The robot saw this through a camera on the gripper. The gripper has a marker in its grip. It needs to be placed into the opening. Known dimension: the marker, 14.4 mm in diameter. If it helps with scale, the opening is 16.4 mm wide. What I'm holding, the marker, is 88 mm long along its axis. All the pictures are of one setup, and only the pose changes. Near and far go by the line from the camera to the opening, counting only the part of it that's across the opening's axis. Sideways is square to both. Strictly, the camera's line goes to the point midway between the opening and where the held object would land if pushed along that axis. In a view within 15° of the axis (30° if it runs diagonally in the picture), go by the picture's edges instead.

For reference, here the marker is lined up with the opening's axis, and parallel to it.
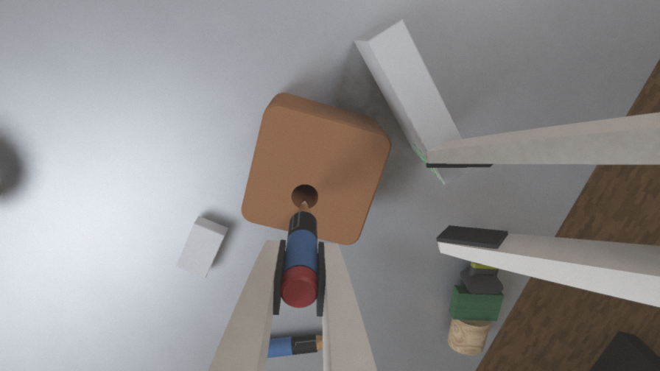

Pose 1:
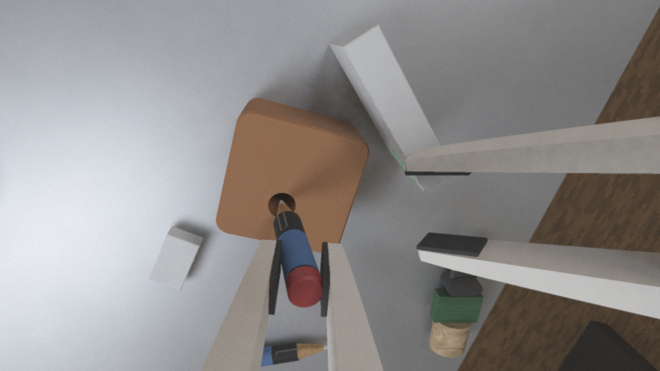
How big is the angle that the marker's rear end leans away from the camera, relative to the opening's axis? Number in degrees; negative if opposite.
0.0
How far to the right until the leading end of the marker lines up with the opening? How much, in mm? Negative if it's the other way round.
0.6
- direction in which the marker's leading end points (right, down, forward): [-0.22, -0.36, 0.91]

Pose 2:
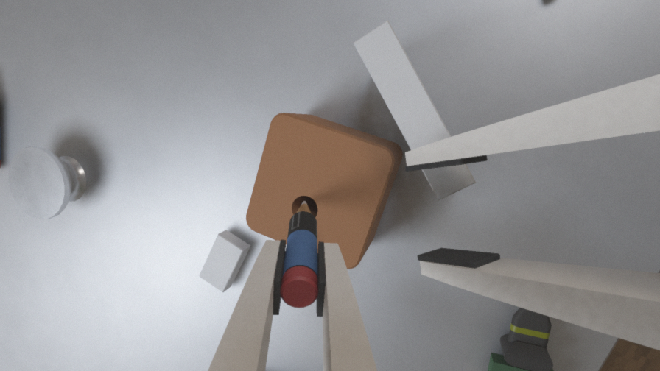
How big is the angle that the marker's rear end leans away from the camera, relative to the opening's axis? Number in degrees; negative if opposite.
-9.1
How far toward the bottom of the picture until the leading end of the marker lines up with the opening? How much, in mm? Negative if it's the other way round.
3.6
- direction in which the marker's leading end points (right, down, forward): [-0.04, -0.35, 0.93]

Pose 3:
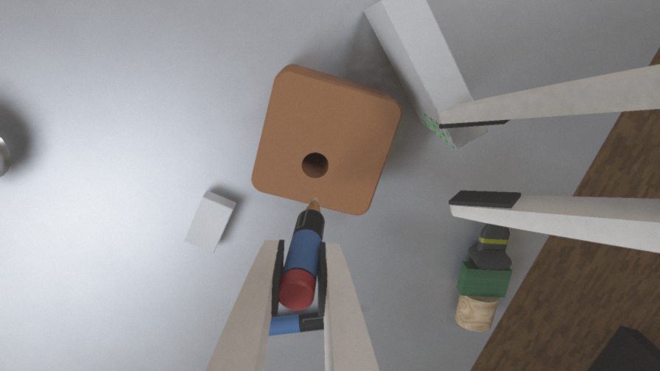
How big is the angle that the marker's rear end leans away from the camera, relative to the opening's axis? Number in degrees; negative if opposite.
2.8
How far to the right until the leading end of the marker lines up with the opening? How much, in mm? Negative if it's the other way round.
-0.3
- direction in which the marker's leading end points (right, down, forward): [0.06, -0.40, 0.92]

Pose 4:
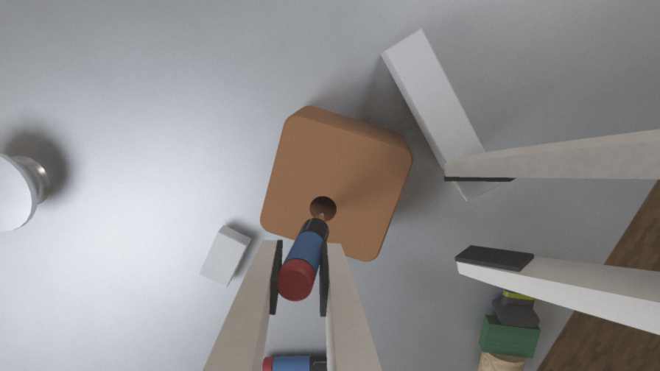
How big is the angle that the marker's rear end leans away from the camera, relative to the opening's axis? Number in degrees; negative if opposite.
-3.3
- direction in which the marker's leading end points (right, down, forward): [0.10, -0.23, 0.97]

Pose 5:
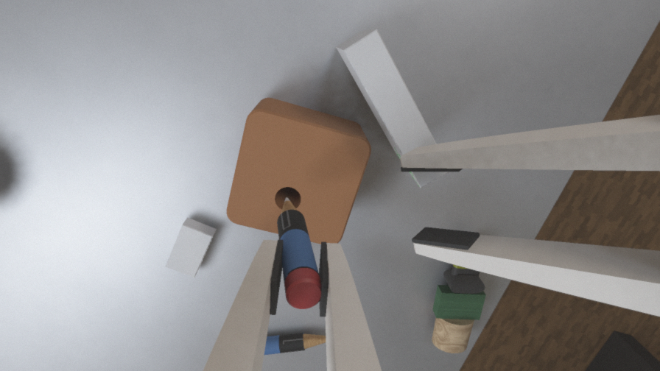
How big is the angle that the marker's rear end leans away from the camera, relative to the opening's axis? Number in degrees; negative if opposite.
0.9
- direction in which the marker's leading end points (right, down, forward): [-0.18, -0.39, 0.91]

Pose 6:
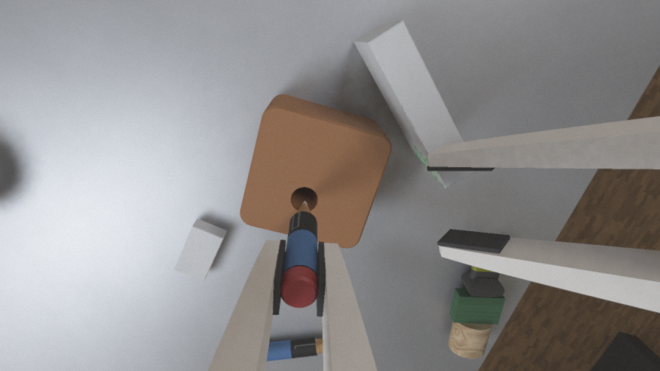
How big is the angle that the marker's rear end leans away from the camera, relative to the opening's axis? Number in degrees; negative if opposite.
0.0
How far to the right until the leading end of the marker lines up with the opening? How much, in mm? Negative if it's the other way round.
-0.4
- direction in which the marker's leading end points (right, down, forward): [-0.04, -0.35, 0.94]
